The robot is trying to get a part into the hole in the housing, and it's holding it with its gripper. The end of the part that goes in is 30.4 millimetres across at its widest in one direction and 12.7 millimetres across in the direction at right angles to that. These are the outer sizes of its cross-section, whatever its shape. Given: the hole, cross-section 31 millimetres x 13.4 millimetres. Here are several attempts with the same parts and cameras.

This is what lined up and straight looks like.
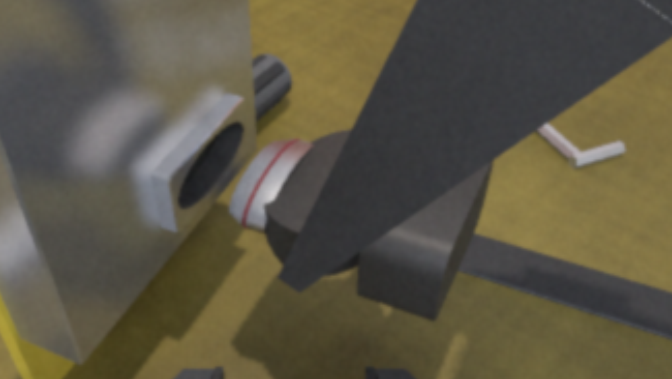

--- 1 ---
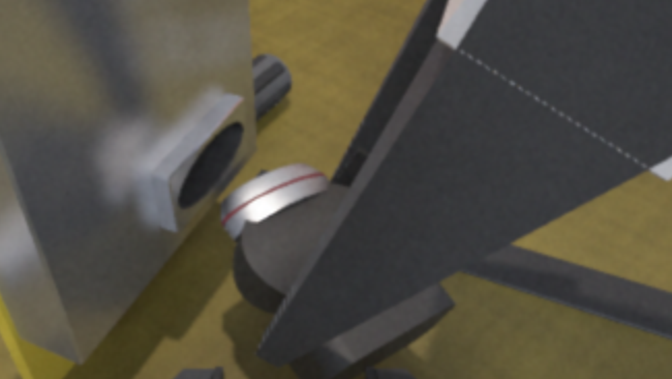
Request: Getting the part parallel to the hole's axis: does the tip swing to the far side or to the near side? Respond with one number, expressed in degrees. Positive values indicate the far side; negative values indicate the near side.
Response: -7

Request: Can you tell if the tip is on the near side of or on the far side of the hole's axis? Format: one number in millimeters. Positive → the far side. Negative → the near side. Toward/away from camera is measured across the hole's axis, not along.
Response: 7.4

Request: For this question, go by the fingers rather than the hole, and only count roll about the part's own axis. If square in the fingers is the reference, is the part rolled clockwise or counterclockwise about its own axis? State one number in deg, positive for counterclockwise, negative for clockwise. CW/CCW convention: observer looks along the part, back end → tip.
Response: 9

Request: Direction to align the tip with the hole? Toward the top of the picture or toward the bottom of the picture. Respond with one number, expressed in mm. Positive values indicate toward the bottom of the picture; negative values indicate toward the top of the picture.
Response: -1.3

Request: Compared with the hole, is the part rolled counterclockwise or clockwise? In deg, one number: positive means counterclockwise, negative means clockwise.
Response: 0
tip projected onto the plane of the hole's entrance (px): [224, 172]
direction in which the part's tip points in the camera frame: [-0.54, -0.78, 0.32]
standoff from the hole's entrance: 11.4 mm

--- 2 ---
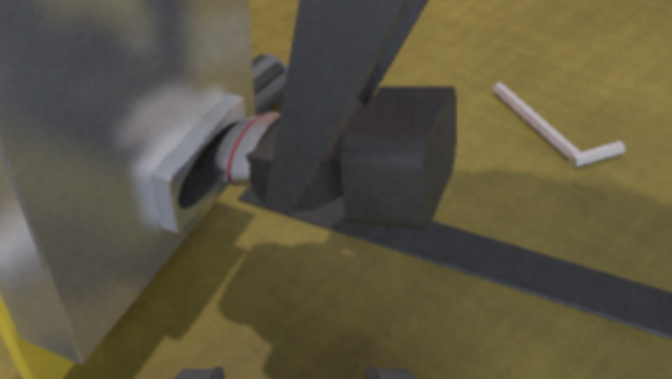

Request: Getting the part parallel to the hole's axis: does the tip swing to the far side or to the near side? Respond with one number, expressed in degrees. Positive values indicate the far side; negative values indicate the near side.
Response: -2

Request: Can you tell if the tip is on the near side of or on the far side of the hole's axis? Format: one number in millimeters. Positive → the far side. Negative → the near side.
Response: 5.8

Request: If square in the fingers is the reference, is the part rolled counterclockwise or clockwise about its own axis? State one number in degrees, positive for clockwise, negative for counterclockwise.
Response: 0

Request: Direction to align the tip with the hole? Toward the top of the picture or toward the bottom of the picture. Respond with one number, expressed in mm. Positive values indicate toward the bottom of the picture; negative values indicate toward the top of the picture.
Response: 5.3

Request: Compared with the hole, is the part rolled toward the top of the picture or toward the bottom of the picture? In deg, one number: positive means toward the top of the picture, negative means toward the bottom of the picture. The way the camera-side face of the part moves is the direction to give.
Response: 10
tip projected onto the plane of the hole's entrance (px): [228, 145]
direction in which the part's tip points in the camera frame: [-0.91, -0.10, 0.40]
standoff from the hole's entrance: 2.3 mm

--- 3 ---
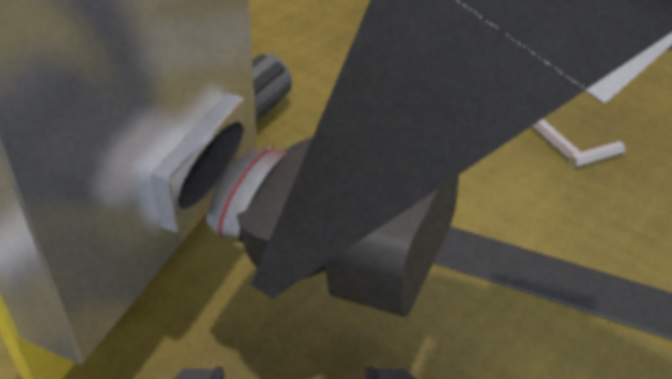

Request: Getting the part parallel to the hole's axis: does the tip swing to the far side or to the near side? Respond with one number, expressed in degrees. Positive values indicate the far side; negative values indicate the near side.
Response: -4

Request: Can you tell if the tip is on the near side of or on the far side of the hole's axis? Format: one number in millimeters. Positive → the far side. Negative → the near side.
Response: 4.0

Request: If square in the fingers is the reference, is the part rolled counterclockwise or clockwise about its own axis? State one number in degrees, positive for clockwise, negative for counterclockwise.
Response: 0

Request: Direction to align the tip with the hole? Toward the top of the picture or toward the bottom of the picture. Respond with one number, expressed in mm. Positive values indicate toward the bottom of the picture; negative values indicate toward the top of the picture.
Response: -3.9

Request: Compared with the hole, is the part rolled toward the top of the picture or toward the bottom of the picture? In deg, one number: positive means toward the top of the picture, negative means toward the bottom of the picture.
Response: -3
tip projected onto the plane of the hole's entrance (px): [215, 181]
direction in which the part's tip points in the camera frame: [-0.88, -0.24, 0.42]
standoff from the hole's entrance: 5.2 mm

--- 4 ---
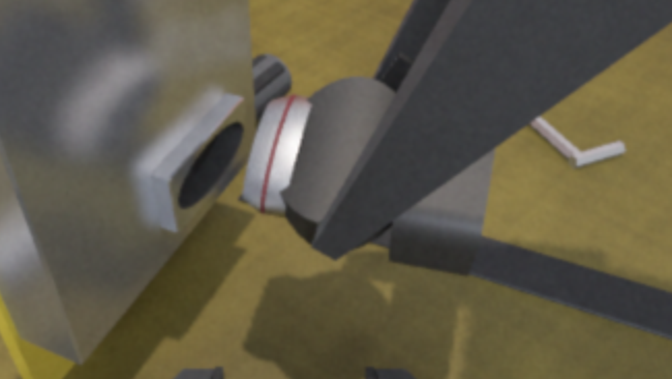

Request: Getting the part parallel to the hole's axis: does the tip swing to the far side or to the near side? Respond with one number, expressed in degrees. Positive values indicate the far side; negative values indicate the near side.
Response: 9

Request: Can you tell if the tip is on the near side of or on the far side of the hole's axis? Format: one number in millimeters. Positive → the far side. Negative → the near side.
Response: -5.9

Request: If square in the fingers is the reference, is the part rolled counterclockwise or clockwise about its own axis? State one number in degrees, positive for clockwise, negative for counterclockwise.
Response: -19

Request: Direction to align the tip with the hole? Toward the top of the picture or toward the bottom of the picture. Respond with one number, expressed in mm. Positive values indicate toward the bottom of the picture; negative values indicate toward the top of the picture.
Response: 6.0

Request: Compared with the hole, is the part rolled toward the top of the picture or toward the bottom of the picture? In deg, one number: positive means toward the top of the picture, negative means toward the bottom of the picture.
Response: -19
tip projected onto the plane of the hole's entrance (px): [208, 135]
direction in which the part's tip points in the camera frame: [-0.96, -0.19, 0.21]
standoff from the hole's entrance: 12.9 mm
